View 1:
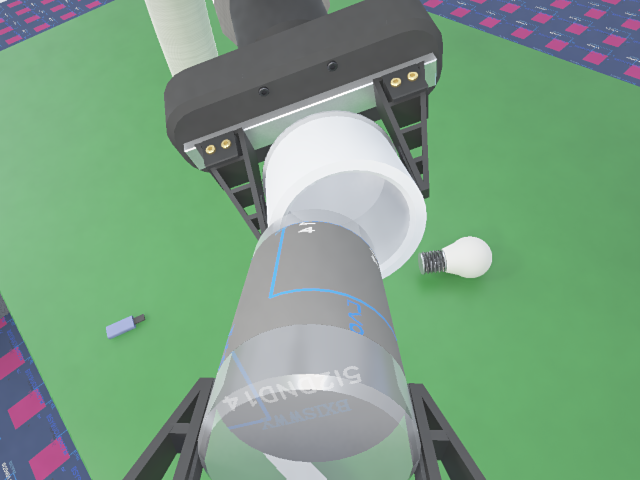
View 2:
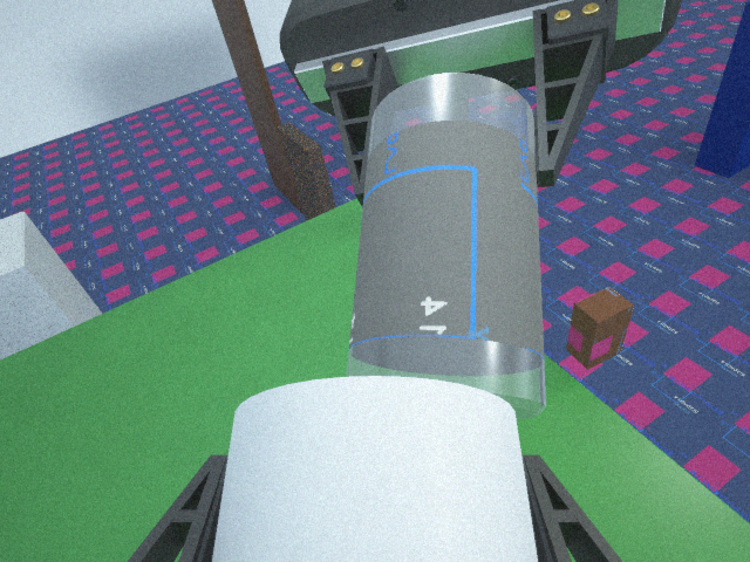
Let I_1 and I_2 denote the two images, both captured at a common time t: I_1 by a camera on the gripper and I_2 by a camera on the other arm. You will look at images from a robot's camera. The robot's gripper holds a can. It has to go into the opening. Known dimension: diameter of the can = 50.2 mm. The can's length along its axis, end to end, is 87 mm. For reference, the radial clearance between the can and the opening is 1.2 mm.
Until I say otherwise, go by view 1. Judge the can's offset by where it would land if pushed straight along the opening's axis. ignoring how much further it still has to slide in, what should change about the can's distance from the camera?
make it closer
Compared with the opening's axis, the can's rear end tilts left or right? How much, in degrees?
Left, 5.6 degrees
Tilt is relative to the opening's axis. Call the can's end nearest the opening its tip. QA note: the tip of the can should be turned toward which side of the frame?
Left
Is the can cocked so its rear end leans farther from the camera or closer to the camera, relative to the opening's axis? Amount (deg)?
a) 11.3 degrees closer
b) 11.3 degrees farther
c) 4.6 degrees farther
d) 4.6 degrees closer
a
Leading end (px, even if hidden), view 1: (315, 263)
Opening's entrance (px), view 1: (348, 232)
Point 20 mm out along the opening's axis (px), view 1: (358, 263)
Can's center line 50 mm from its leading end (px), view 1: (312, 347)
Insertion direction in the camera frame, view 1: [-0.13, -0.60, 0.79]
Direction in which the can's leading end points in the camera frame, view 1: [0.01, -0.46, 0.89]
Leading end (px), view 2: (441, 410)
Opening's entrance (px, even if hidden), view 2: (375, 424)
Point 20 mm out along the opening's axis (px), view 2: (375, 347)
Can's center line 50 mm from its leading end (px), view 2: (447, 233)
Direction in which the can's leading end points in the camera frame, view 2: [-0.08, 0.94, -0.34]
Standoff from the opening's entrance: 5.2 mm
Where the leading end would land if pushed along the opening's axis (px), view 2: (443, 431)
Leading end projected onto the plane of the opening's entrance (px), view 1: (313, 255)
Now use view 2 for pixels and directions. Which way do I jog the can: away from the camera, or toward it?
toward
